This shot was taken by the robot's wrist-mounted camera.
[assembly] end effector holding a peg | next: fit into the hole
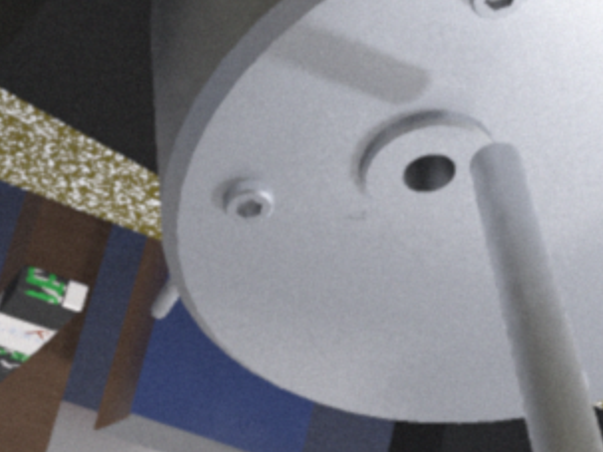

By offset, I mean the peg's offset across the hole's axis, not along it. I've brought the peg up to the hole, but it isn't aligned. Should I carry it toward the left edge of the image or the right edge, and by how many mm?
The left edge, 5 mm
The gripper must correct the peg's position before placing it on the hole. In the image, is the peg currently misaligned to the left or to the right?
To the right
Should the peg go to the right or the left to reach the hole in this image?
The left
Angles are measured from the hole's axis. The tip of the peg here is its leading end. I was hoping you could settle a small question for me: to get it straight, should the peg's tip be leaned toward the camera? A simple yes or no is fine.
Yes
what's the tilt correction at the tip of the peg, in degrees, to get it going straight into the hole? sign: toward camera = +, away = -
+11°
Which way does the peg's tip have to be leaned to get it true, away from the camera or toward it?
Toward
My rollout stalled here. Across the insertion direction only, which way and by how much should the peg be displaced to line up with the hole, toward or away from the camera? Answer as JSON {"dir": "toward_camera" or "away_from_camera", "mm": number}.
{"dir": "away_from_camera", "mm": 5}
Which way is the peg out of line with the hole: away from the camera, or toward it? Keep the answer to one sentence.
It is out of line toward the camera.
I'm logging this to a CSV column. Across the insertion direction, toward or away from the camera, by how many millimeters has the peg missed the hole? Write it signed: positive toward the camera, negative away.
5
